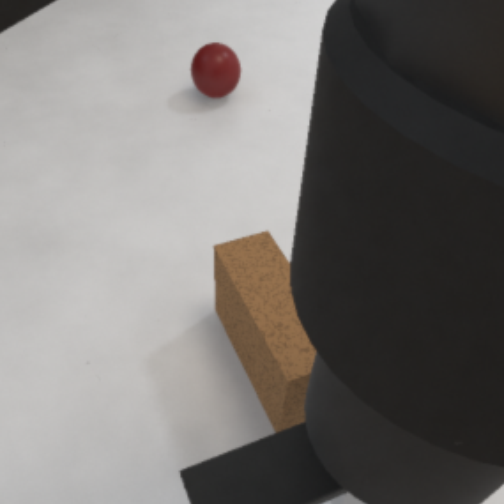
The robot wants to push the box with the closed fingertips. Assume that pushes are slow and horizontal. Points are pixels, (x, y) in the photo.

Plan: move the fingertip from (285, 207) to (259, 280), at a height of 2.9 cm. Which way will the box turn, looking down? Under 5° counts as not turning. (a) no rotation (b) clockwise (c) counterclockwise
c

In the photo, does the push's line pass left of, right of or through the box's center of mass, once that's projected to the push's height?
Left of it

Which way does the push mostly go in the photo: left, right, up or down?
down
